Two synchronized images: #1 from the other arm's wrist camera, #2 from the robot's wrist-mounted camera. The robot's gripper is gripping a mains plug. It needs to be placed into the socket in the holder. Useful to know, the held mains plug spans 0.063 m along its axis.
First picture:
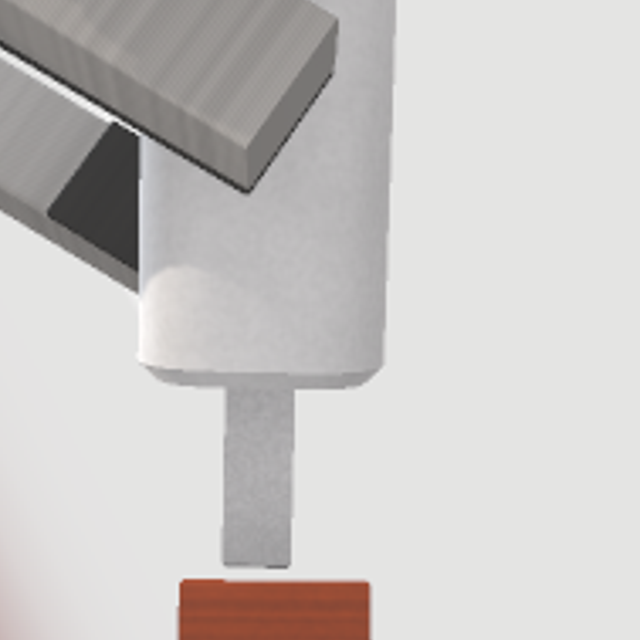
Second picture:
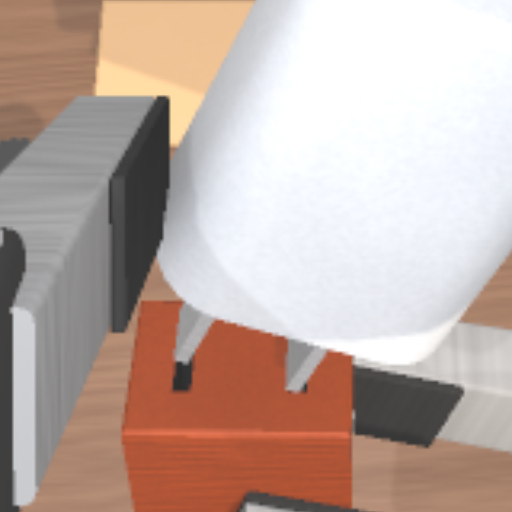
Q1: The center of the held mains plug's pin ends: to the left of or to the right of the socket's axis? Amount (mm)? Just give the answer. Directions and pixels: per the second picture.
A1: 0 mm
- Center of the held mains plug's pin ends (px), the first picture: (257,549)
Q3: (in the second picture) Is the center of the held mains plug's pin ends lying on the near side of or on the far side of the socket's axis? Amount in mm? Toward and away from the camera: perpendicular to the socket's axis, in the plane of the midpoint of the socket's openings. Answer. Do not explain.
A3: 2 mm to the near side
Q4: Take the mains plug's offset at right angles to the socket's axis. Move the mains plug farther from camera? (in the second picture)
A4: Yes
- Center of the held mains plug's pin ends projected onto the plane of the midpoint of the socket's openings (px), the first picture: (257,598)
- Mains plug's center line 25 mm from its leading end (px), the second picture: (327,213)
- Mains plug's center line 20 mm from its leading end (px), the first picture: (262,342)
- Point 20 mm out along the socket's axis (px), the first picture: (274,395)
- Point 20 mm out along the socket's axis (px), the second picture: (232,251)
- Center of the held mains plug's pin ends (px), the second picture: (237,352)
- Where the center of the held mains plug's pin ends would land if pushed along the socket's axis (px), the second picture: (239,377)
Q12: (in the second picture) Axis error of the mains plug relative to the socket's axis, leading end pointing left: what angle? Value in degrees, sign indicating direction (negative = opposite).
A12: 23.5
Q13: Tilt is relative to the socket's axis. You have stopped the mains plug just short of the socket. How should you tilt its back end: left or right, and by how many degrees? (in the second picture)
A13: Left, 23.5°
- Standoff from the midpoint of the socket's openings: 5 mm
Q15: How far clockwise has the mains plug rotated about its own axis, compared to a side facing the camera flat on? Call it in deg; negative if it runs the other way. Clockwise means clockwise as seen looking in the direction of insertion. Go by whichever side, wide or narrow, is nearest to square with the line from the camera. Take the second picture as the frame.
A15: -24.2
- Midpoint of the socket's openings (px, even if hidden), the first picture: (274,598)
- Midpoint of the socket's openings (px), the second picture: (241,364)
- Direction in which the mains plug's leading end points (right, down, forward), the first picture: [-0.02, 0.99, 0.15]
